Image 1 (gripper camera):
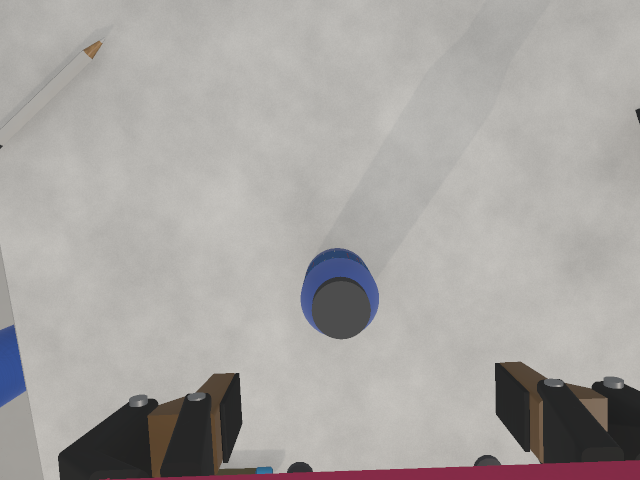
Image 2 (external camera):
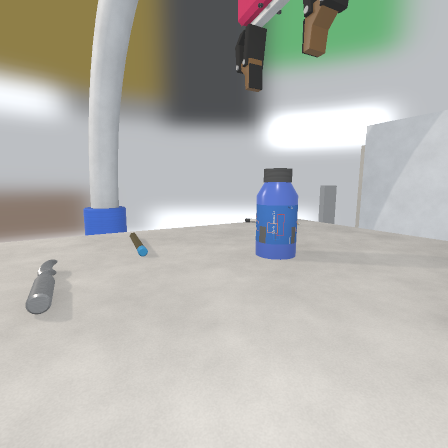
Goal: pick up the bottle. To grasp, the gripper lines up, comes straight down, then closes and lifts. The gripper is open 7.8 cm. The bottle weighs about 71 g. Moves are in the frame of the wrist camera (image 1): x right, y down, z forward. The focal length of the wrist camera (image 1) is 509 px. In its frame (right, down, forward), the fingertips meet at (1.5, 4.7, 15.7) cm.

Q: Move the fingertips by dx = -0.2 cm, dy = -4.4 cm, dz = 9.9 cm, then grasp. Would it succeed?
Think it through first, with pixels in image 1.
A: Open fingertips: (267, 248) and (422, 242)
Their height above the table: 7.0 cm
Way in: clear.
Between the pads: nothing. They close 0.5 cm to the side of it.
Answer: No.

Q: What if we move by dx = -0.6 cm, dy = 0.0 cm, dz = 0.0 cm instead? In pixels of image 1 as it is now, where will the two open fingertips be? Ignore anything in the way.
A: (220, 398) and (474, 388)

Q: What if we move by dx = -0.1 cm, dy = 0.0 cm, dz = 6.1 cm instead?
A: (259, 354) and (442, 346)

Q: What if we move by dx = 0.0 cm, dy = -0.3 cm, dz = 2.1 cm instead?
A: (250, 370) and (474, 361)

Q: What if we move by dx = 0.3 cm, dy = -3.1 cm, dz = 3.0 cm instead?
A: (263, 288) and (476, 279)

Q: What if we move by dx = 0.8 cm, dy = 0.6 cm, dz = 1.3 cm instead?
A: (272, 403) and (507, 394)

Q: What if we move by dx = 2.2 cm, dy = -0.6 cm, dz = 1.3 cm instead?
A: (312, 369) and (547, 359)

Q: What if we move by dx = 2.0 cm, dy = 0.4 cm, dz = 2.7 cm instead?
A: (308, 385) and (525, 376)

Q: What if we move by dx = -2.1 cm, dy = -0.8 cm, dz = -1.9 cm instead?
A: (151, 391) and (439, 379)
